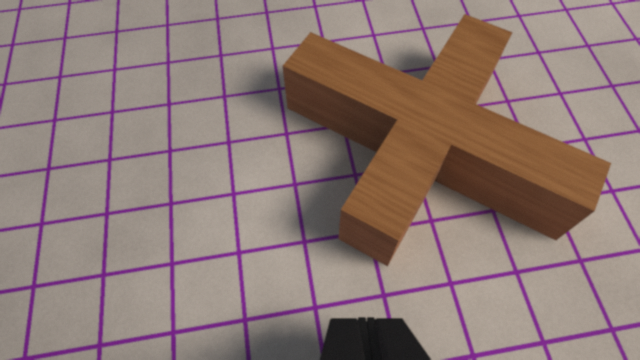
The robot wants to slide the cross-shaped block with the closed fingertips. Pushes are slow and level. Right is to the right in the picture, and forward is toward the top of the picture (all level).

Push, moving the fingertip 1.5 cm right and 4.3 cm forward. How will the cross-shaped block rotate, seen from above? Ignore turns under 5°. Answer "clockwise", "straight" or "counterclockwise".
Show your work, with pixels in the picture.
The push goes from (365, 343) to (411, 185).
In the picture, it goes mostly up.
The center of mass is at (428, 132). Projected to the push's height, it's at (431, 123).
The push's line passes through the center of mass.
Pushing up, through the center of mass, slides it with almost no turn.
Answer: straight

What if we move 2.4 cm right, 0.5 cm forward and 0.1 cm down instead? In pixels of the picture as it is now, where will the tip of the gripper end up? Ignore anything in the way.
(462, 322)
